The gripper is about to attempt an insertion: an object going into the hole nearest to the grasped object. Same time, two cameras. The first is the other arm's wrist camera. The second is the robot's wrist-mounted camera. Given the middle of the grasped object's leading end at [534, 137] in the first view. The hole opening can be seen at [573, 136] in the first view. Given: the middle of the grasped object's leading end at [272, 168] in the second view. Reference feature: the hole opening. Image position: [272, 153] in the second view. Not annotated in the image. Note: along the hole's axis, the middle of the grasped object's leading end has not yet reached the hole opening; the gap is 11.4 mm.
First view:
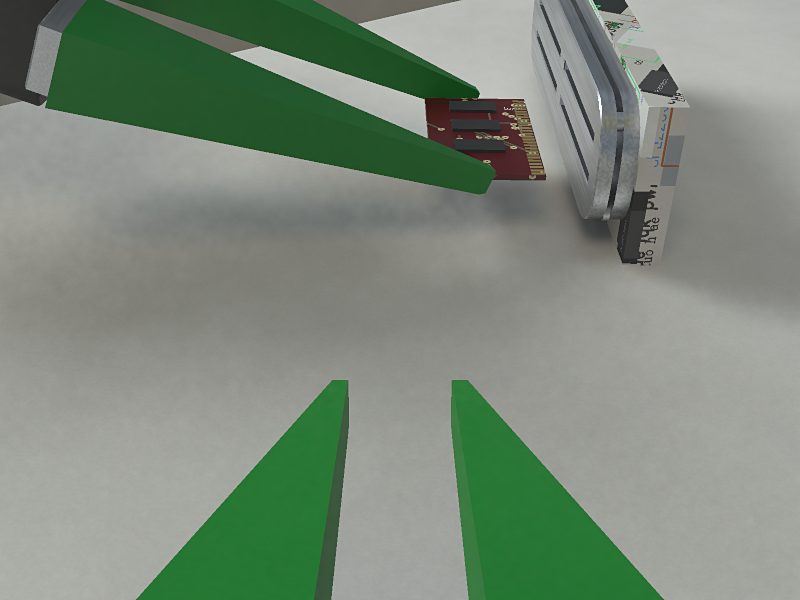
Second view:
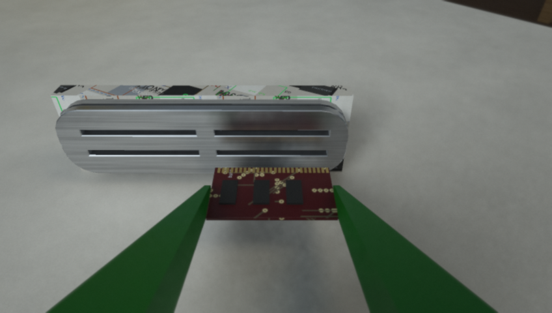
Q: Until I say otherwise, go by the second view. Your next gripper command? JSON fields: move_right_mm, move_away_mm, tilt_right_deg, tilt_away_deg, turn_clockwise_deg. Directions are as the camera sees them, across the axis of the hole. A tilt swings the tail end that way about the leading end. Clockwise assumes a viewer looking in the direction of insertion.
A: {"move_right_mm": 0.0, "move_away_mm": -0.2, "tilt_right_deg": 0, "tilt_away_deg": 0, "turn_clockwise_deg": 0}
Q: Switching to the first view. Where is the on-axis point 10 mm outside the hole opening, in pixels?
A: [539, 136]
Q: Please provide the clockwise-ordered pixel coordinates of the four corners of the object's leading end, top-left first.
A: [524, 100], [546, 174], [545, 179], [524, 104]
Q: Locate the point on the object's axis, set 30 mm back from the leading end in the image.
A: [433, 135]
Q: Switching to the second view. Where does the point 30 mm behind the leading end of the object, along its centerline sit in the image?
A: [272, 216]
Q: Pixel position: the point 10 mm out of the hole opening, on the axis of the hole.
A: [272, 166]
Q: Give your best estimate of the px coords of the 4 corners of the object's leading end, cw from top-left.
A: [216, 167], [327, 167], [327, 169], [217, 169]
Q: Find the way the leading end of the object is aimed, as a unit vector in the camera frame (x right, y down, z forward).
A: [0.00, -0.61, 0.79]
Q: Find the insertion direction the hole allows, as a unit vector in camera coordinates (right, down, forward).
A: [0.00, -0.61, 0.79]
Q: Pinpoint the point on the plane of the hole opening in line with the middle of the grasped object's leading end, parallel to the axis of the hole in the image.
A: [272, 153]
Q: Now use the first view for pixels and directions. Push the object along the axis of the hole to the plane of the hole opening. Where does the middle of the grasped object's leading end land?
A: [572, 137]
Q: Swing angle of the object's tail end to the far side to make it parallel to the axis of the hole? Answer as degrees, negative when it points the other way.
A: 0
